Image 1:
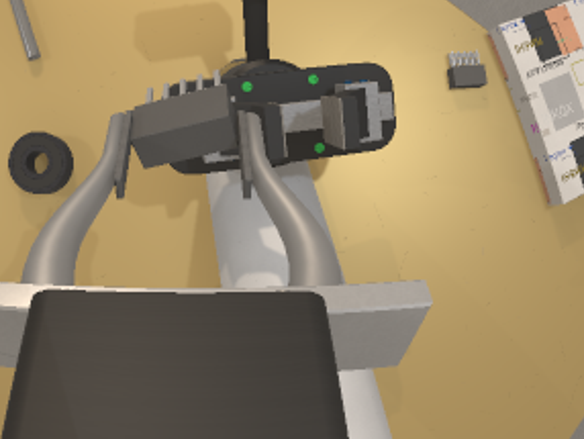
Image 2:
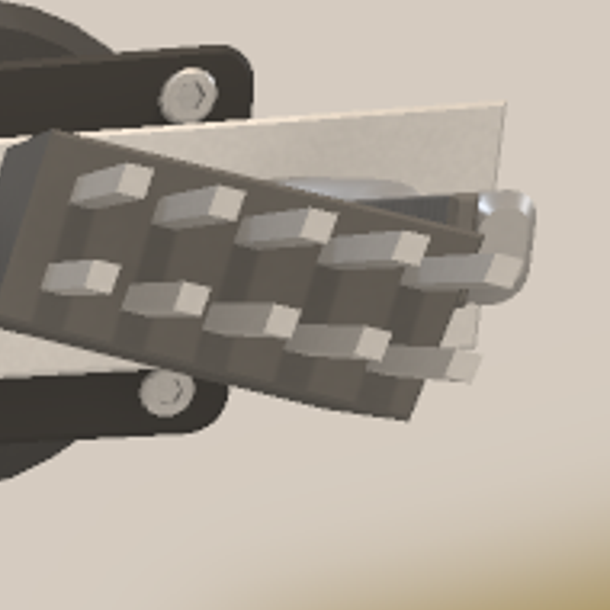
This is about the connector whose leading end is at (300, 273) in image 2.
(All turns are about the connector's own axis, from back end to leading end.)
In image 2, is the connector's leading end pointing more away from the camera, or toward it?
Toward

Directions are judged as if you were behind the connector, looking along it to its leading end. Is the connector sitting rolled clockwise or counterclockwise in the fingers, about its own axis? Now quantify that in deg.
17° counterclockwise

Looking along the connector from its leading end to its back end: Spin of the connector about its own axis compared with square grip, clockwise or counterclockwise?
Clockwise
